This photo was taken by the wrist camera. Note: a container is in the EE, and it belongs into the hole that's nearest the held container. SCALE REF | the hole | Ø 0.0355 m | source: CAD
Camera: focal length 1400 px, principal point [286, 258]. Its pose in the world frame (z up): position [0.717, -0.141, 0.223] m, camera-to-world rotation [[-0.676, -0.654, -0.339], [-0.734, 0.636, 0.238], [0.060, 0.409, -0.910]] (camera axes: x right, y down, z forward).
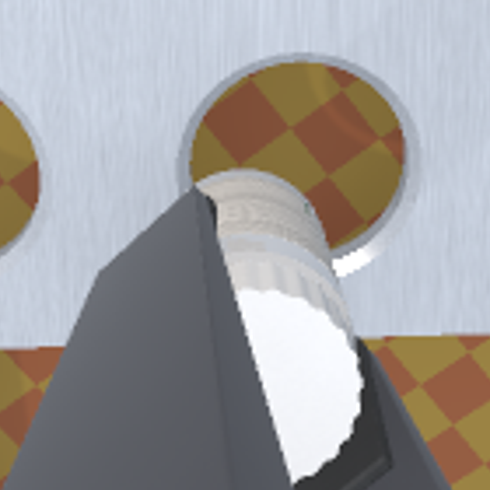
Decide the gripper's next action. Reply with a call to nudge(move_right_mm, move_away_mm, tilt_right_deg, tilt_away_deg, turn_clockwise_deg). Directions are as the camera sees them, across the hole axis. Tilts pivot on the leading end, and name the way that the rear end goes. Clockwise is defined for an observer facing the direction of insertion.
nudge(10.8, -10.2, -1, 9, 0)

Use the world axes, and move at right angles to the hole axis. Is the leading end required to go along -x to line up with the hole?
No

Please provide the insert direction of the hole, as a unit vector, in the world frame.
[0.00, 0.00, -1.00]

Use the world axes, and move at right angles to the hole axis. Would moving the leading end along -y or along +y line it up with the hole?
-y

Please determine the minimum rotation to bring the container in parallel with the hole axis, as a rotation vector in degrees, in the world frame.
[-6, -7, 0]
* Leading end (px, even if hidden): [242, 247]
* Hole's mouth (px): [300, 172]
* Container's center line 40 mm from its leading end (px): [249, 323]
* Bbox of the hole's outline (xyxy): [190, 66, 409, 272]
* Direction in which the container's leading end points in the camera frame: [-0.05, -0.26, 0.96]
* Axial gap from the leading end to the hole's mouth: 3 mm
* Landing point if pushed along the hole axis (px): [241, 239]
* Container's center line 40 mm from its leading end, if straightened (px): [251, 366]
